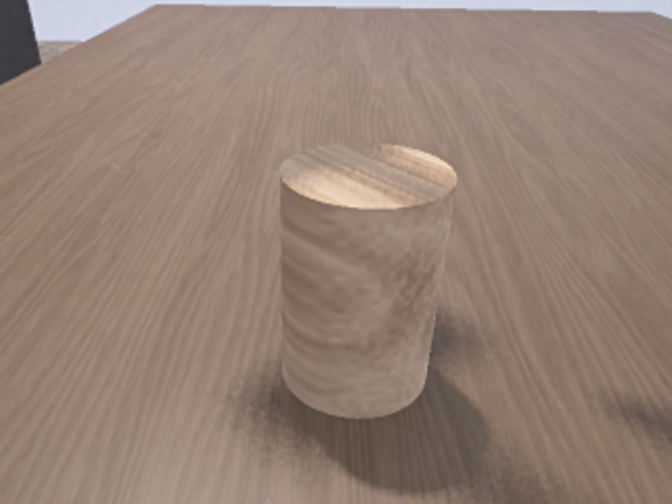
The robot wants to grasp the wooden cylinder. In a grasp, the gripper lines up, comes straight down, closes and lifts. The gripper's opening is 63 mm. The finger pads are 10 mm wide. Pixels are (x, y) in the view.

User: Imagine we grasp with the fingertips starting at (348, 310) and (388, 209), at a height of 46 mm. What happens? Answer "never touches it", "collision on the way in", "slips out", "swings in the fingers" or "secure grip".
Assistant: secure grip
